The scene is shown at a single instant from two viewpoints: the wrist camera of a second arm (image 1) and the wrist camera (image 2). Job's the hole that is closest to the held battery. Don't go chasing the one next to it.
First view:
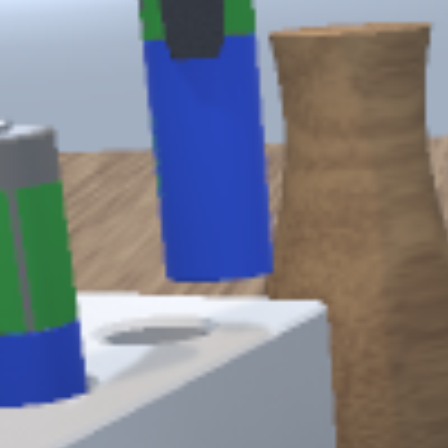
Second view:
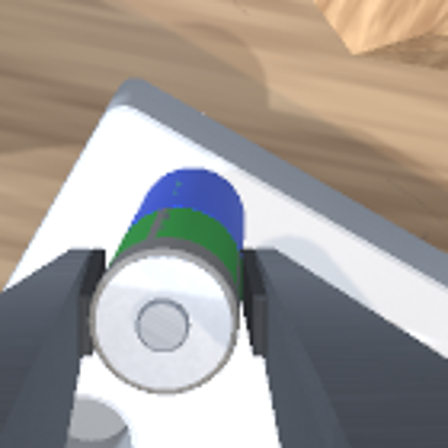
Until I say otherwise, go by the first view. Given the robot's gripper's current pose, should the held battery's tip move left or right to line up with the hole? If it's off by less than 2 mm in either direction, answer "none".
left
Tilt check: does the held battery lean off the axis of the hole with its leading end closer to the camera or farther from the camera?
closer
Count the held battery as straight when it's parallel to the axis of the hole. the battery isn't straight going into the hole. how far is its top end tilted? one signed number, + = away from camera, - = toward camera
+4°
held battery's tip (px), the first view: [220, 276]
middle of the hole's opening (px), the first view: [154, 329]
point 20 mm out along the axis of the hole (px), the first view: [137, 173]
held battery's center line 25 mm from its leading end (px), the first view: [202, 73]
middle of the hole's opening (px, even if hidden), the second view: [186, 273]
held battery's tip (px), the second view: [192, 218]
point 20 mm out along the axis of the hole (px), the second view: [187, 312]
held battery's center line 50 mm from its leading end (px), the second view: [163, 323]
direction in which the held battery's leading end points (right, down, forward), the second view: [0.07, -0.15, 0.99]
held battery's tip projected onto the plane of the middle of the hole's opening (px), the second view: [191, 209]
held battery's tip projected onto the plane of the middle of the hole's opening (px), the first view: [224, 325]
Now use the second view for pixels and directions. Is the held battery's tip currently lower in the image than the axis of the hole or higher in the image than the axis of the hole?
higher
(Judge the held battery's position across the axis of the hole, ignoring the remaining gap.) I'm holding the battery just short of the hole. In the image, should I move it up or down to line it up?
down
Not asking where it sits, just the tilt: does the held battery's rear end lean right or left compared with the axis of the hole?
left
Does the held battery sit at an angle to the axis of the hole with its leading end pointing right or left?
right
